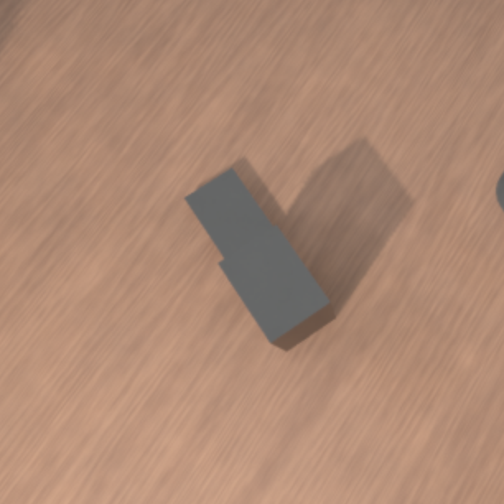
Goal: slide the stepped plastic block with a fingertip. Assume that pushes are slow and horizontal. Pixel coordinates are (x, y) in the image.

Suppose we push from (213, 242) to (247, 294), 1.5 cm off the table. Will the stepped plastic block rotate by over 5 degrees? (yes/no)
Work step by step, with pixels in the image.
In the image, it goes mostly down.
The center of mass is at (273, 280). Projected to the push's height, it's at (277, 284).
The push's line passes left of the center of mass.
Pushing down, left of the center of mass, turns it counterclockwise.
Answer: yes
